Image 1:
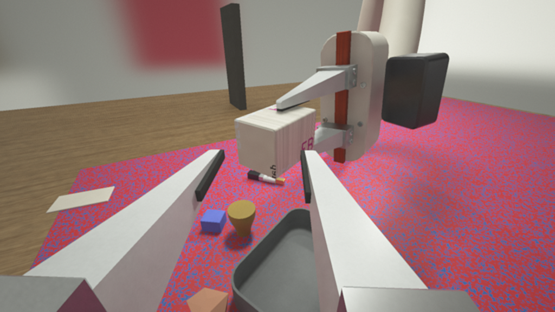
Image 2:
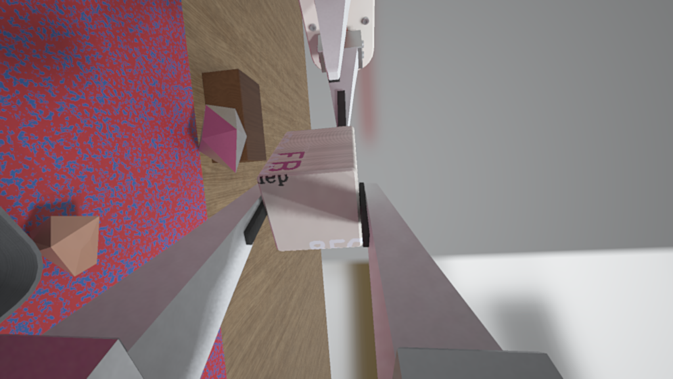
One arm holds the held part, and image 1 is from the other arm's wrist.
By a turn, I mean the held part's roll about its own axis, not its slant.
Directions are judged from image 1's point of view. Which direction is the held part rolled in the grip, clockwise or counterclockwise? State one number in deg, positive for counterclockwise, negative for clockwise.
-5
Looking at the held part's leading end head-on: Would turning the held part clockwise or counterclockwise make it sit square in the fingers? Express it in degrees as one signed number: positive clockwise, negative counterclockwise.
-5
